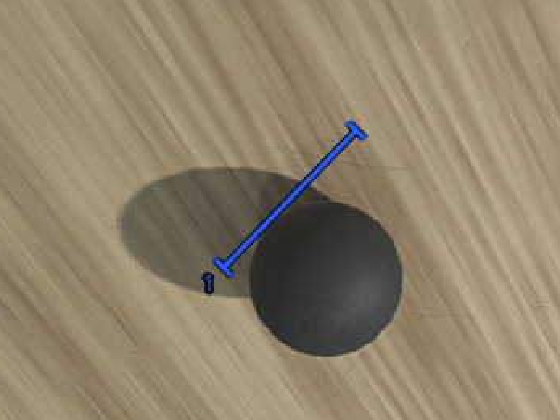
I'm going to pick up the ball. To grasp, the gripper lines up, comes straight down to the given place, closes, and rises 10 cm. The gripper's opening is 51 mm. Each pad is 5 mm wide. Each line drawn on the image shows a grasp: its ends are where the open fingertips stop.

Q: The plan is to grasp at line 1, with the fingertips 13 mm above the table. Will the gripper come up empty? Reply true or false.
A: true
